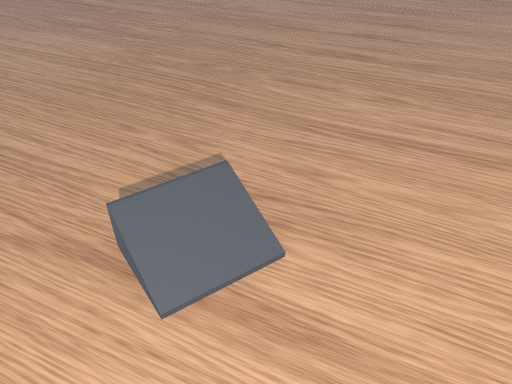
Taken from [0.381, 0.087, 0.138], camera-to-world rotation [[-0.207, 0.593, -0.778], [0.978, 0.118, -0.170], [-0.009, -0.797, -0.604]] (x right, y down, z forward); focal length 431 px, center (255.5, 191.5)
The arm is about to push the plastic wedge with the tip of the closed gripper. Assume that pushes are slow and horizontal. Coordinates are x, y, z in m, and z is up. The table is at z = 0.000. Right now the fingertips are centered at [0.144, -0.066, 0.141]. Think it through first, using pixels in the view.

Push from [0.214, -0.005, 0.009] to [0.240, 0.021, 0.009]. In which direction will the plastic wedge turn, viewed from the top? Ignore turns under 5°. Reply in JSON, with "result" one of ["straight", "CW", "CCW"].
Center of mass: [191, 229]
Path: [150, 179] to [181, 217]
The line of the push goes through the center of mass.
That leaves almost no lever to turn it.
Answer: {"result": "straight"}
